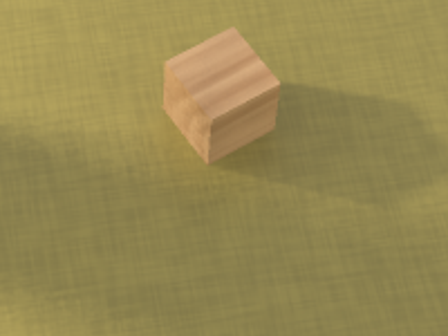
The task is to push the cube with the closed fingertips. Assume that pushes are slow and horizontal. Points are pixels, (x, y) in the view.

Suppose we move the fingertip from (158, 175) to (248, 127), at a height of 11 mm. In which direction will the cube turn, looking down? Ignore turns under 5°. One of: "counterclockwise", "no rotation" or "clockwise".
counterclockwise
